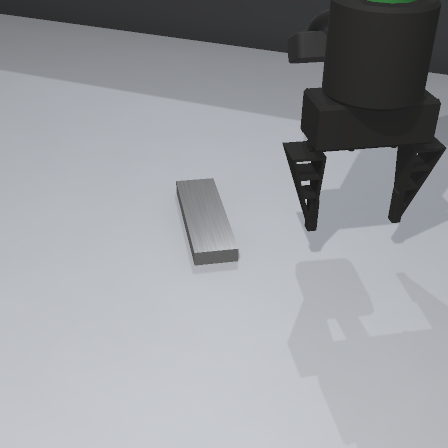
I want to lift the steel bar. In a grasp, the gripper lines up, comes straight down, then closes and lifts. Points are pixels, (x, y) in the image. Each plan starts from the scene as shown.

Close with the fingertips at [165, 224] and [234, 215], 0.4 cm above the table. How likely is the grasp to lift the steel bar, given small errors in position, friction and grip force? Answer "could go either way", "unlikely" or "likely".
likely

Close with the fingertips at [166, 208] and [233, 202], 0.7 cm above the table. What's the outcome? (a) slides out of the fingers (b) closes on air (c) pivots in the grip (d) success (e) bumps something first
d

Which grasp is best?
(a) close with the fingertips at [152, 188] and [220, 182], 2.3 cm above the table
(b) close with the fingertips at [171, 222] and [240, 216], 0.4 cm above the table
(b)
